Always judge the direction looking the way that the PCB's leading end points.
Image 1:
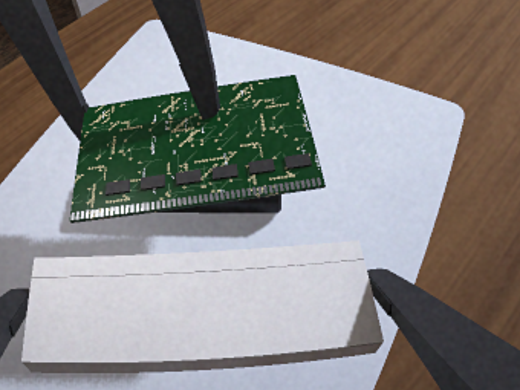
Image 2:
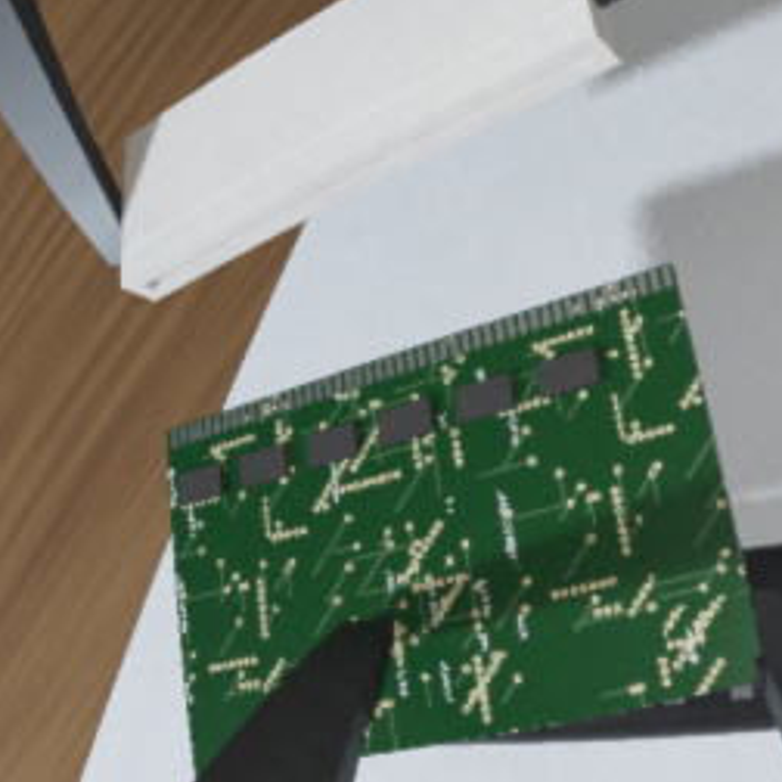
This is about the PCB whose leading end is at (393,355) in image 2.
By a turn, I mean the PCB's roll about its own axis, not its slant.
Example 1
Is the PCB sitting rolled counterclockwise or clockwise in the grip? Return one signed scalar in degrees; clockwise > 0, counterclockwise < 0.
-20
